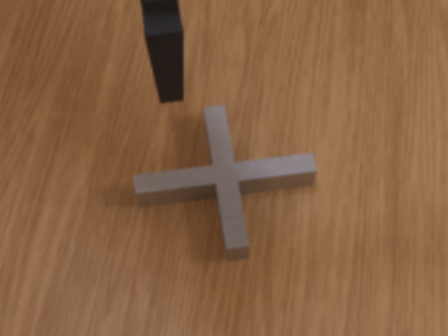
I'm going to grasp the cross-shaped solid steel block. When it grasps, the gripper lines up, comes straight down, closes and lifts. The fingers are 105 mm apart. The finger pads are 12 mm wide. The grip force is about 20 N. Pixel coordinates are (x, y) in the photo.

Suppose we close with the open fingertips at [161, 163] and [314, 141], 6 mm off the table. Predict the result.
It's held firmly, and lifts cleanly.
